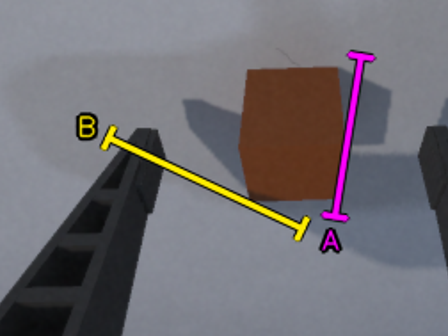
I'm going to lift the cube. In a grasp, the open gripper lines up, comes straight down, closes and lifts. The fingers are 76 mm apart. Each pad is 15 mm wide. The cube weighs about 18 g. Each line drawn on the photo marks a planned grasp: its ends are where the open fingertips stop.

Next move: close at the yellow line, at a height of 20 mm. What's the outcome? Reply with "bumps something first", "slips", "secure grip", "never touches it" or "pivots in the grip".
never touches it
